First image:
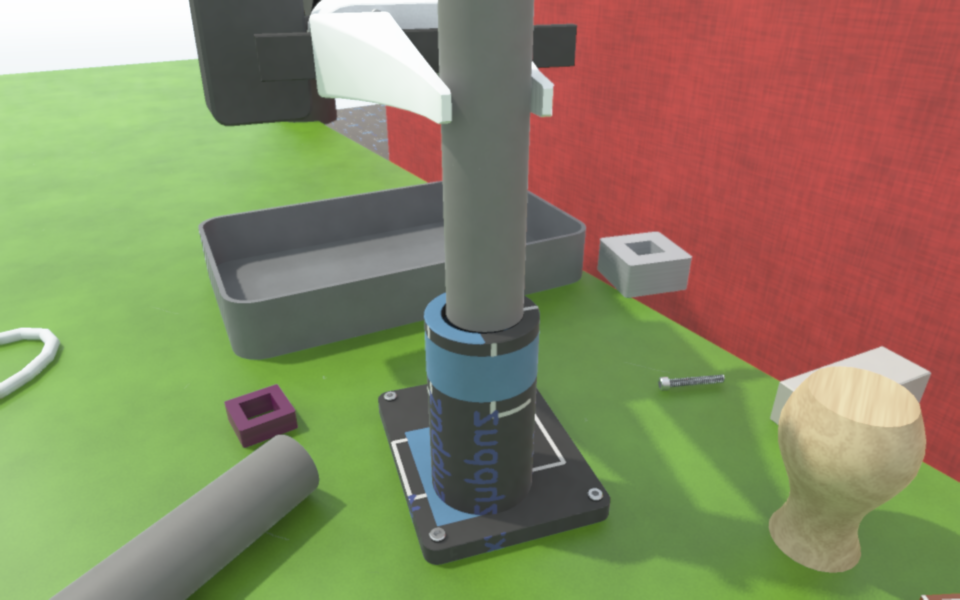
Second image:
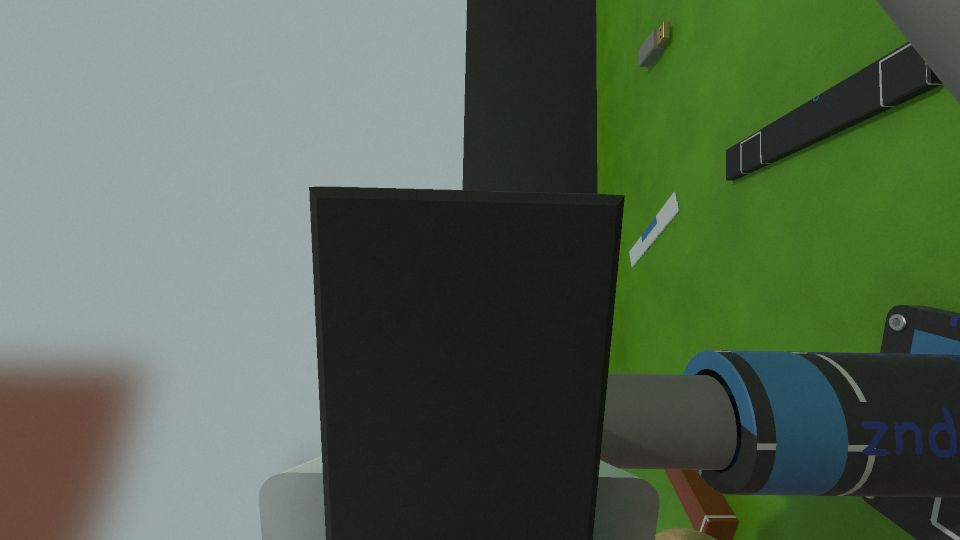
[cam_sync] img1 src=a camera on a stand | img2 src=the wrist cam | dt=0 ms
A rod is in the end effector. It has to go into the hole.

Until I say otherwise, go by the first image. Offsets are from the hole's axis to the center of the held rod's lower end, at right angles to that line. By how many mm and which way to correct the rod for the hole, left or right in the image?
0.9 mm left
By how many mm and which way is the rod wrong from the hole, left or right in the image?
0.9 mm right
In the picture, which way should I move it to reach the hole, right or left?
left
